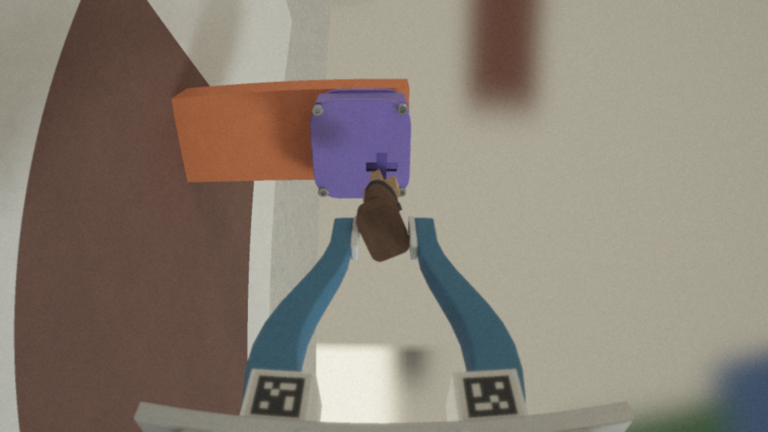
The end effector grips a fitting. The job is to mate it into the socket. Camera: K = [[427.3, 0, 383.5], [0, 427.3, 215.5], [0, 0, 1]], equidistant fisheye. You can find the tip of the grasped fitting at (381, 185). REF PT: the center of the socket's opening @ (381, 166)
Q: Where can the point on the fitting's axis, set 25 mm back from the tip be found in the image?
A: (381, 197)
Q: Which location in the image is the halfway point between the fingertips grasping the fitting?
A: (384, 222)
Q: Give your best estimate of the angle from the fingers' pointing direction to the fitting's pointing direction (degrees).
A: 13.5
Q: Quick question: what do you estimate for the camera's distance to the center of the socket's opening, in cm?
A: 26.6 cm
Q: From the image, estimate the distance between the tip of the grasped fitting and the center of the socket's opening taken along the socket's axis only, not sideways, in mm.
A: 29
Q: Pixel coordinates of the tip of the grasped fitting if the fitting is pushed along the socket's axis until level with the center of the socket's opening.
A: (381, 164)
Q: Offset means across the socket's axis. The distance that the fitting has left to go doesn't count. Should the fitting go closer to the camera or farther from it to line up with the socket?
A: Farther
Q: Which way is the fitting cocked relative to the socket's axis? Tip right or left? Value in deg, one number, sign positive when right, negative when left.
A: -0.7
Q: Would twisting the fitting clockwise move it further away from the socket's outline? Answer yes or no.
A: No
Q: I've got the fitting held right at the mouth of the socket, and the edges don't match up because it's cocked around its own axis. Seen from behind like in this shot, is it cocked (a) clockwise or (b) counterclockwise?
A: b
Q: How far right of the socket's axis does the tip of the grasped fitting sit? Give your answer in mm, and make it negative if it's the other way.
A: 0
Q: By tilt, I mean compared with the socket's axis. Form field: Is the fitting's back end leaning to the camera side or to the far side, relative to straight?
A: The back end leans 13.4° to the camera side.
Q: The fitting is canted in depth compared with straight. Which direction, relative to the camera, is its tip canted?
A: Away from the camera
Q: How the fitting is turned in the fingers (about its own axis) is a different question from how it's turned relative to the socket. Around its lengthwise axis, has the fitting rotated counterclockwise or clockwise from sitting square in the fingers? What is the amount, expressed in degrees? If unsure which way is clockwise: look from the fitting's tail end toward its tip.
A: 23.1° counterclockwise
